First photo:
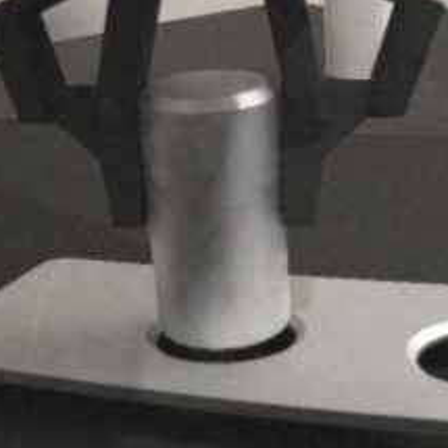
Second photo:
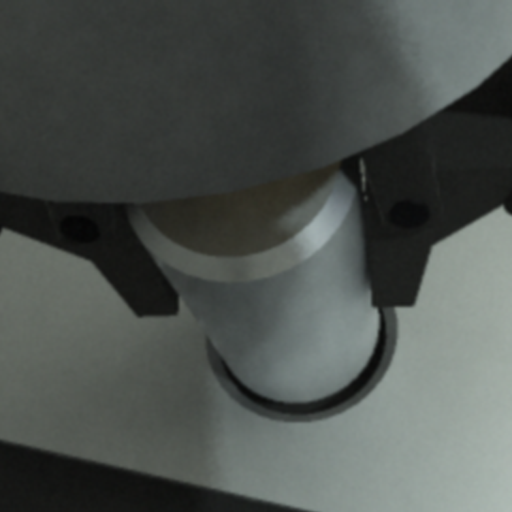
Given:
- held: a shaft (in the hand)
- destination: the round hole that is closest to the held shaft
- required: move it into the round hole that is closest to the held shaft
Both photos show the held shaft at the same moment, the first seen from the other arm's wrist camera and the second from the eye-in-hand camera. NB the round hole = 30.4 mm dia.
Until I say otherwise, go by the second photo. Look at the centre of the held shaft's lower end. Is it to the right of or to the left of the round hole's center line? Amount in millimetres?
0.1 mm left

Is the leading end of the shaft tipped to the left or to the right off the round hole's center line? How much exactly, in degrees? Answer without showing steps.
2 deg right

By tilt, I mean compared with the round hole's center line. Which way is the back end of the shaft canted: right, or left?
It's canted left.

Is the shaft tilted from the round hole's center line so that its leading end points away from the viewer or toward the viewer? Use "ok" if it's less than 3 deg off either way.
away

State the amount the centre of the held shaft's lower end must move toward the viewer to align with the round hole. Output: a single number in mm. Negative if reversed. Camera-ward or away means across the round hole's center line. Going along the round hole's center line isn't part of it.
-0.1

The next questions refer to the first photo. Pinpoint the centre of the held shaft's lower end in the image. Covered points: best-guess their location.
(225, 325)

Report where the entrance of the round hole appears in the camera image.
(225, 330)

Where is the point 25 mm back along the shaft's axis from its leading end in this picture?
(216, 217)

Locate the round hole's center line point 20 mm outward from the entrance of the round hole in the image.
(221, 242)

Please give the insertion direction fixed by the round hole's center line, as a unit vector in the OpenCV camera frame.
[0.04, 0.98, 0.21]

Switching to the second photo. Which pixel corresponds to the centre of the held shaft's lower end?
(299, 328)

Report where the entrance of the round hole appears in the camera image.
(300, 331)

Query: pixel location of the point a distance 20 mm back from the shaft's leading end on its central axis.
(281, 281)

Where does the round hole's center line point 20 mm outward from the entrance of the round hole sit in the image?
(285, 273)

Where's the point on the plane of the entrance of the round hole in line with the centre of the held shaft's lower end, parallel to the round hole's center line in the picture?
(300, 331)

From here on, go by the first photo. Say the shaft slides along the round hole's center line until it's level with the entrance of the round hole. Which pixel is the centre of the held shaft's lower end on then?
(225, 330)
